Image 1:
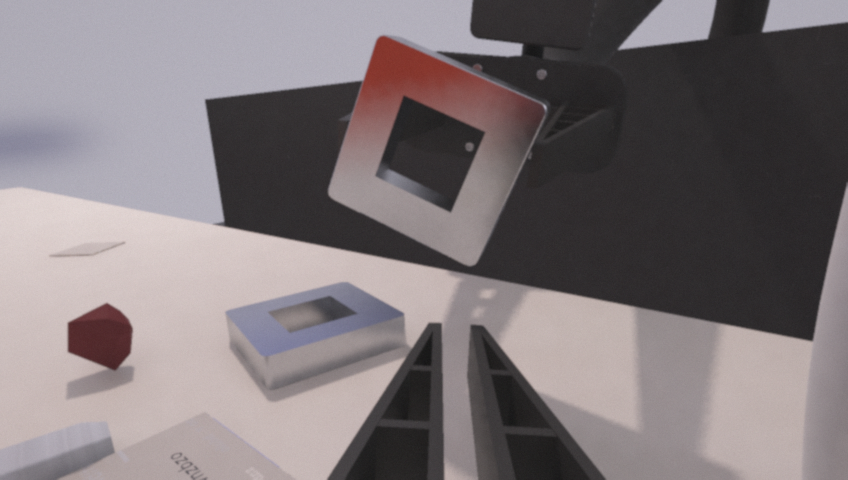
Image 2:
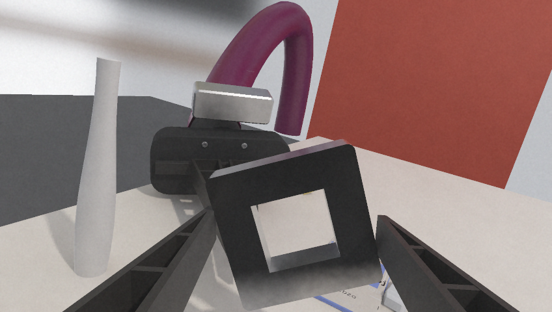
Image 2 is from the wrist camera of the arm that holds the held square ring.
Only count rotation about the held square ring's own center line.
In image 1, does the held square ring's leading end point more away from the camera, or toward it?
toward
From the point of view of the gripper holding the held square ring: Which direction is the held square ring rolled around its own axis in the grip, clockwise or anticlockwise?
anticlockwise
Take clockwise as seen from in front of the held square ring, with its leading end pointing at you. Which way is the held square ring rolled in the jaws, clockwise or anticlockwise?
clockwise
